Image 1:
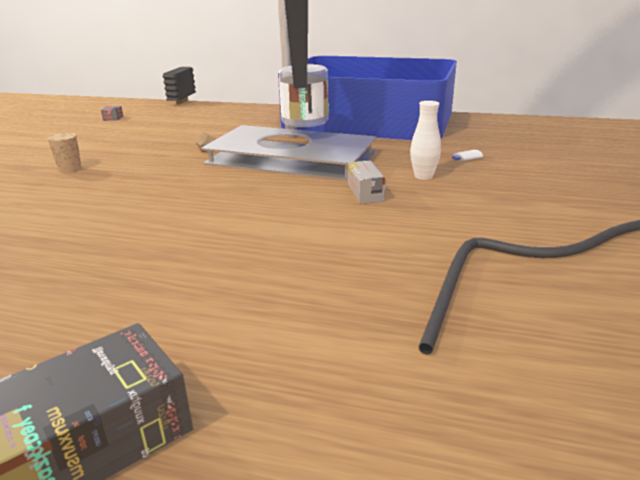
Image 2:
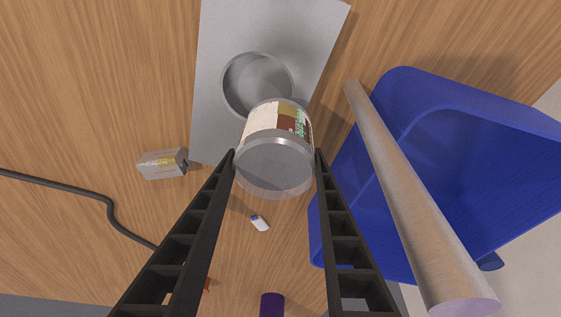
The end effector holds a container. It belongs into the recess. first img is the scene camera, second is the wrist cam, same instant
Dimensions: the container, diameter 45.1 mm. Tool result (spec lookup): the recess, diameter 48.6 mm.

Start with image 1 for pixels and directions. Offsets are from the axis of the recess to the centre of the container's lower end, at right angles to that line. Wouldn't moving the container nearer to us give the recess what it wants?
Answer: Yes
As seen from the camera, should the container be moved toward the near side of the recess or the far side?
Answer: near
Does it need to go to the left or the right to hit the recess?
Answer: left
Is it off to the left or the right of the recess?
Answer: right
